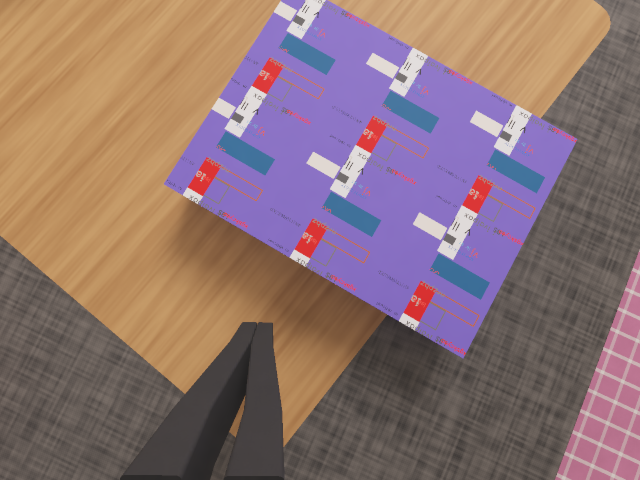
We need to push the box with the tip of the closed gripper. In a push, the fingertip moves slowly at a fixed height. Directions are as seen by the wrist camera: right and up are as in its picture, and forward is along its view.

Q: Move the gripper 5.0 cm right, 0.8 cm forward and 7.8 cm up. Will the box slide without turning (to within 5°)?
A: Yes

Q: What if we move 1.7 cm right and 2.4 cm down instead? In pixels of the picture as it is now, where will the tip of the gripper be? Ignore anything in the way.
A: (291, 389)
